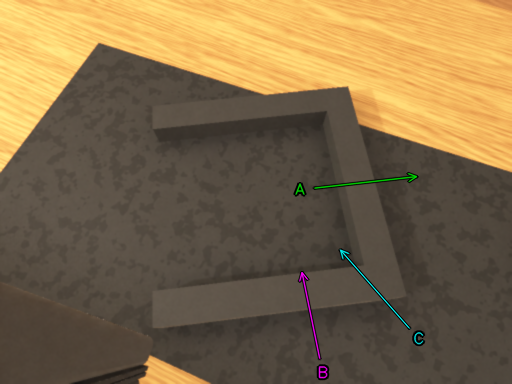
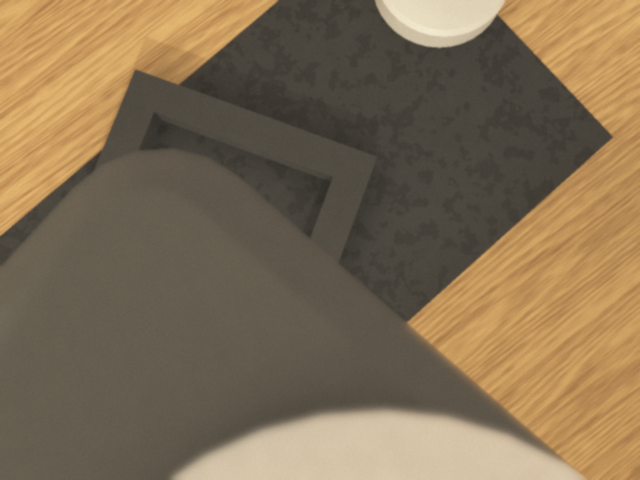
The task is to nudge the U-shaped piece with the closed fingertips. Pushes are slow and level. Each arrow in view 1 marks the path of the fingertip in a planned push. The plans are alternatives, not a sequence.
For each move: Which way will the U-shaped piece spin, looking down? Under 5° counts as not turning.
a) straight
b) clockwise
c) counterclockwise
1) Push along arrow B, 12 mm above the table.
a
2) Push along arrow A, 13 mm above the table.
a
